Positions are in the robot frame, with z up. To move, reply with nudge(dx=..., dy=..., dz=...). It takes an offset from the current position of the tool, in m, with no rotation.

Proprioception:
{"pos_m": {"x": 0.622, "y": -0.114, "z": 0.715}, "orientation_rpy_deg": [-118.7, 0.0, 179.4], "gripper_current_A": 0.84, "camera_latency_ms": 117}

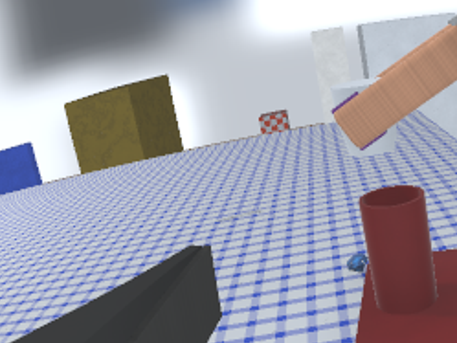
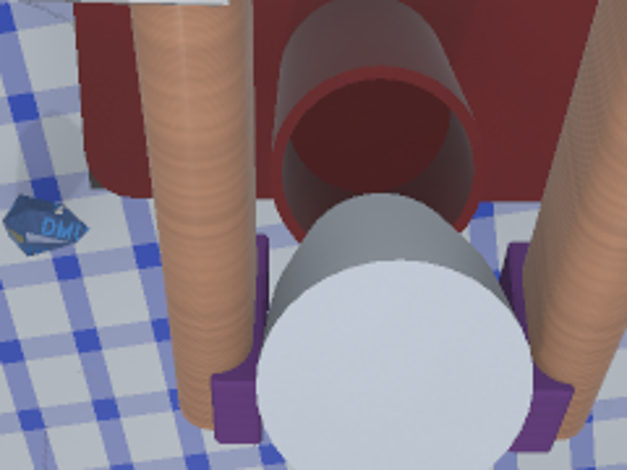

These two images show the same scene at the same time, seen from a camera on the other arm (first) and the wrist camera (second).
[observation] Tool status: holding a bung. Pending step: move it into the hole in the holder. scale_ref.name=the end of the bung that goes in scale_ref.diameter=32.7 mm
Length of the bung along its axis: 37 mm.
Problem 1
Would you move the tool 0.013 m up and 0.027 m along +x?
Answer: nudge(dx=0.027, dy=0.000, dz=0.013)
